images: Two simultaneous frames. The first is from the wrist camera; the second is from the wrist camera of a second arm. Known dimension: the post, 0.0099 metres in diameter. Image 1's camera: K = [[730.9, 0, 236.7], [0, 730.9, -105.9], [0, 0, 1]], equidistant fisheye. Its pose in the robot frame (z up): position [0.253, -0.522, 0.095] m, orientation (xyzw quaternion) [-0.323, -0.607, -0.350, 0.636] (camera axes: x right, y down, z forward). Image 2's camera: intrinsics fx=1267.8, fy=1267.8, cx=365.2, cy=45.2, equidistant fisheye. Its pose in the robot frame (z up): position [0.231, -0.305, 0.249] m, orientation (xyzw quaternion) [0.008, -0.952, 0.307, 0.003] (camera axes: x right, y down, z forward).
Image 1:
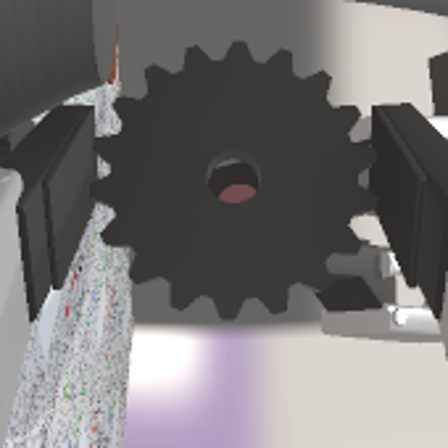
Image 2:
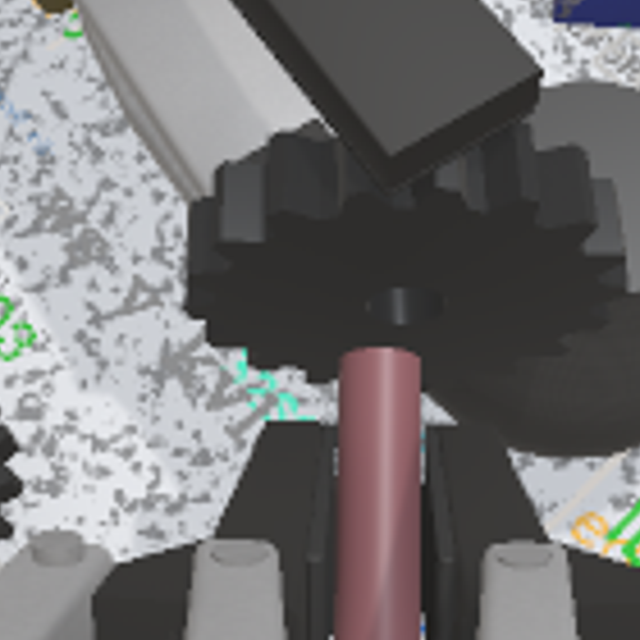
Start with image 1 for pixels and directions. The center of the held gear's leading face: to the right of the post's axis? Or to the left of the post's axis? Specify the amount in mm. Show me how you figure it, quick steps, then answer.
Leading end at (233, 184), post at (240, 205)
Gap along the axis ≈ 8.3 mm
Pushed straight on, it lands at (230, 190)
Its miss has a component of 9.9 px to the left
Scale that way ≈ 4.62 px/mm
Offset = 9.9 / 4.62 = 2.1 mm
So: left, 2.1 mm
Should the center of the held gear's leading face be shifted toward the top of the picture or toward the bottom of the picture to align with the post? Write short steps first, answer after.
Leading end at (233, 184), post at (240, 205)
Gap along the axis ≈ 8.3 mm
Pushed straight on, it lands at (230, 190)
Its miss has a component of 14.7 px toward the top of the picture
Scale that way ≈ 4.44 px/mm
Offset = 14.7 / 4.44 = 3.3 mm
So: down
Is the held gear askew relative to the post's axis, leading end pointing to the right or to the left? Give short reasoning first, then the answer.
Leading end at (233, 184)
10 mm back along its center line: (233, 176)
If it were straight, that would be at (237, 174)
The difference has a component of 4.1 px to the left
At about 5.16 px/mm, that's 4.1 / 5.16 = 0.8 mm
Its rear end leans asin(0.8 / 10) = 5° that way, so its leading end points to the right
So: right
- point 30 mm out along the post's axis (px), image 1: (256, 180)
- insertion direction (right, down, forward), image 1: [-0.09, 0.55, 0.83]
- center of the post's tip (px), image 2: (380, 361)
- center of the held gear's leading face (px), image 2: (407, 305)
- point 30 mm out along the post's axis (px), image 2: (382, 147)
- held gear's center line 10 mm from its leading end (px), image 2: (403, 237)
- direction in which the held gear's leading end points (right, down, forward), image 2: [0.03, 0.79, -0.62]
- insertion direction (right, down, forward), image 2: [-0.01, 0.83, -0.55]
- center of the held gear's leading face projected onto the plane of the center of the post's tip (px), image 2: (407, 367)
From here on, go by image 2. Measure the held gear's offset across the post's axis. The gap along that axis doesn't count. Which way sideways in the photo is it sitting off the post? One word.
right
